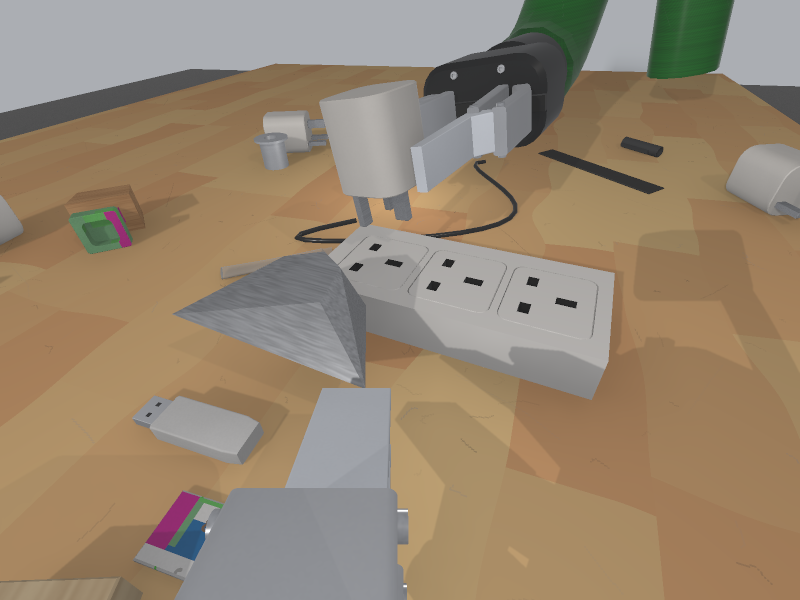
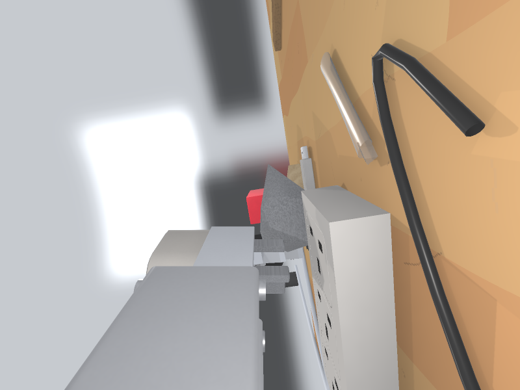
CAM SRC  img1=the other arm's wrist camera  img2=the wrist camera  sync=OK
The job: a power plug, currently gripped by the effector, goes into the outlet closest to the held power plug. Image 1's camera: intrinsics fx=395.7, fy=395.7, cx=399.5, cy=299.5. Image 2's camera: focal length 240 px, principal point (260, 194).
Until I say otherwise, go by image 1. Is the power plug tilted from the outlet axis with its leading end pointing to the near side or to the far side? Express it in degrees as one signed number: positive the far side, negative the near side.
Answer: -5
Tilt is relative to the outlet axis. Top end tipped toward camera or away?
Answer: away
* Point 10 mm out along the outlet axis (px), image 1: (380, 244)
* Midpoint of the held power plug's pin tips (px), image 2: (285, 273)
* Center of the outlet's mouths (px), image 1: (381, 260)
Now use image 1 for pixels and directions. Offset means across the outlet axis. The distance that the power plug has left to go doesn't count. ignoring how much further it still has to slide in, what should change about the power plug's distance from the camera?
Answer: make it closer
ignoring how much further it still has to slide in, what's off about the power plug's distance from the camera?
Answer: it's too far
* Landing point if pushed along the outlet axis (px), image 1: (394, 249)
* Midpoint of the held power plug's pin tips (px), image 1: (393, 217)
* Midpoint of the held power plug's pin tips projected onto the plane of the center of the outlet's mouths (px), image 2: (323, 268)
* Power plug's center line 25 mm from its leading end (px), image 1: (383, 171)
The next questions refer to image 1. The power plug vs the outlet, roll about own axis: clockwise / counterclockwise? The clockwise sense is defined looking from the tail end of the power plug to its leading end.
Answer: Clockwise
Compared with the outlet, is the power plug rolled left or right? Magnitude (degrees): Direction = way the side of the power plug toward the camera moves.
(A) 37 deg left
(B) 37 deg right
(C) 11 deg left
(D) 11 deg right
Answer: C
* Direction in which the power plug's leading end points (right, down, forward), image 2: [1.00, 0.00, 0.01]
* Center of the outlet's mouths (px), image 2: (317, 253)
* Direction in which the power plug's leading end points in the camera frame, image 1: [0.18, 0.81, 0.55]
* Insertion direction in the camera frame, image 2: [0.99, -0.16, -0.03]
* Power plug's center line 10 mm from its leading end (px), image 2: (266, 273)
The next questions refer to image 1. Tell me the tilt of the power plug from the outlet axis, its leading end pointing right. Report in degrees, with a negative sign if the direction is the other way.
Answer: 8
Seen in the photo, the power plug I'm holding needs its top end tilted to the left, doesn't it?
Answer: No
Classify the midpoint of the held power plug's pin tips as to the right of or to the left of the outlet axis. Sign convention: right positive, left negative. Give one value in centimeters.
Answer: 0.75
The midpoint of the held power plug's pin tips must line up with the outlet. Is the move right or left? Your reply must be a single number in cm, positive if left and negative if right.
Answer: 0.75
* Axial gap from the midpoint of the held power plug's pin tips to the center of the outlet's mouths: 1.96 cm
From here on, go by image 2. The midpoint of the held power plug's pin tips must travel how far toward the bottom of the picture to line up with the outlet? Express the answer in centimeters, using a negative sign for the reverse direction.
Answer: -0.77
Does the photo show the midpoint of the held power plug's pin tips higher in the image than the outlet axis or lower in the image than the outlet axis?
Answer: Lower
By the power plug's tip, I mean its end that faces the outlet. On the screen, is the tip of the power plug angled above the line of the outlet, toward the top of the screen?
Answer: No
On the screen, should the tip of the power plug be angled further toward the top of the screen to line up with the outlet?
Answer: Yes
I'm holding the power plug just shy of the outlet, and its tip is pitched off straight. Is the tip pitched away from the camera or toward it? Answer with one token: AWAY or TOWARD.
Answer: AWAY
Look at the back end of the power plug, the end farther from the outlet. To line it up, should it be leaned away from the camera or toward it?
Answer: Away
